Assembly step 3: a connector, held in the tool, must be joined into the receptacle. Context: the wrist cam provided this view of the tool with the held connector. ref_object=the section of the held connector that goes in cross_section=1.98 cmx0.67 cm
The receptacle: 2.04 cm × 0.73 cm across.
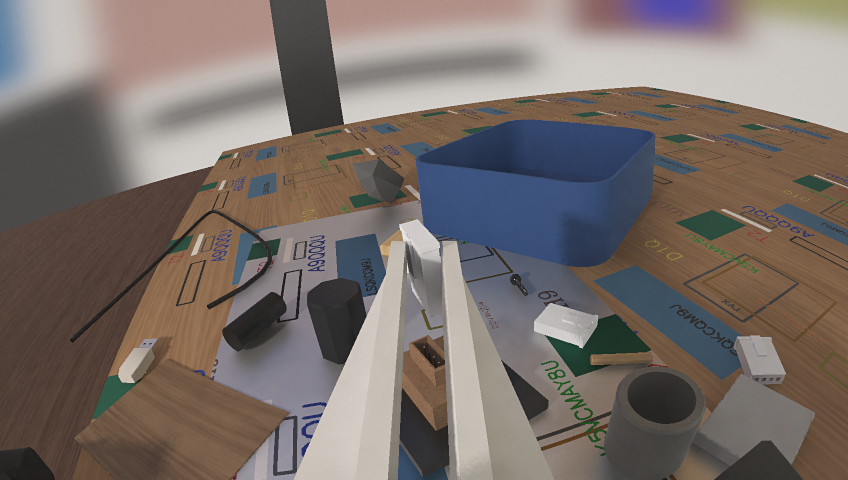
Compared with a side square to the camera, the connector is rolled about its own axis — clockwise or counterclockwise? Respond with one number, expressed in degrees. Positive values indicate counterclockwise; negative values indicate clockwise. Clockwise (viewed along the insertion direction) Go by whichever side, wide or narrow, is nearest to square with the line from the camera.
+16
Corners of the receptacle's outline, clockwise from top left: (412, 342), (426, 336), (450, 361), (435, 368)
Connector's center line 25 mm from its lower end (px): (419, 243)
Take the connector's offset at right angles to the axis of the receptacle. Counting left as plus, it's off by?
-1.9 mm
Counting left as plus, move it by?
1.9 mm
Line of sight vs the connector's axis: 54°
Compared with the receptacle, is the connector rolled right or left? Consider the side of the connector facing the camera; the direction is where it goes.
Left
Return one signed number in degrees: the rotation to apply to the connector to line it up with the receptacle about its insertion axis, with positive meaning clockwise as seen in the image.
-8
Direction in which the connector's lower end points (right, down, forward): [0.14, 0.88, 0.46]
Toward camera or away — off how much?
4.4 mm toward the camera.
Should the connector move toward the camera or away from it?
away
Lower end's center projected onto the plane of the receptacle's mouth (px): (436, 357)
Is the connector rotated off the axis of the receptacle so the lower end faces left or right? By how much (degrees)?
Right, 1°
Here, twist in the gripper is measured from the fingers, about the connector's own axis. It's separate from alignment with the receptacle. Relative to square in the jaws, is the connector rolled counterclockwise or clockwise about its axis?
Counterclockwise
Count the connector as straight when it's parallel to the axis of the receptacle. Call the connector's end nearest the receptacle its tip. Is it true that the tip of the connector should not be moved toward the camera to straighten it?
No
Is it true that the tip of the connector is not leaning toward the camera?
Yes
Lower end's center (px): (429, 301)
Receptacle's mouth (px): (430, 351)
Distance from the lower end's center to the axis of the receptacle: 4.8 mm
